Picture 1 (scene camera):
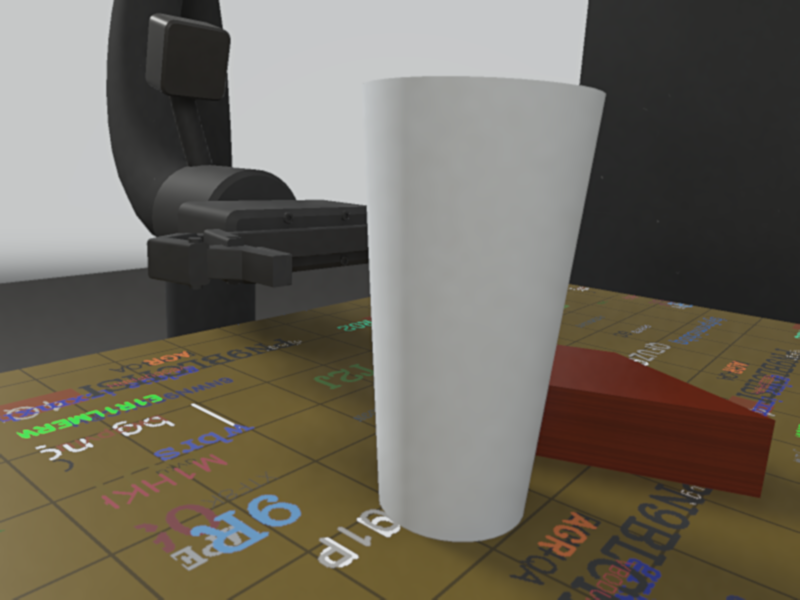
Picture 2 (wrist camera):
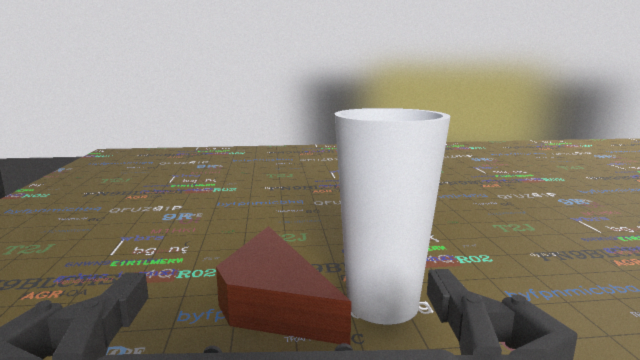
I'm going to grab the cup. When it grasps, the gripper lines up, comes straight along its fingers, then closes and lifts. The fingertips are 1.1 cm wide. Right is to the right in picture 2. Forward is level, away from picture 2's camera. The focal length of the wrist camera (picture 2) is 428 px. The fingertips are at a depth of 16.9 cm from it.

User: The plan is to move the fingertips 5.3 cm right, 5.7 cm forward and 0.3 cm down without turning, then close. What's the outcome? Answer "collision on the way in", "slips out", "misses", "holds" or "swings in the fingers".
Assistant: slips out
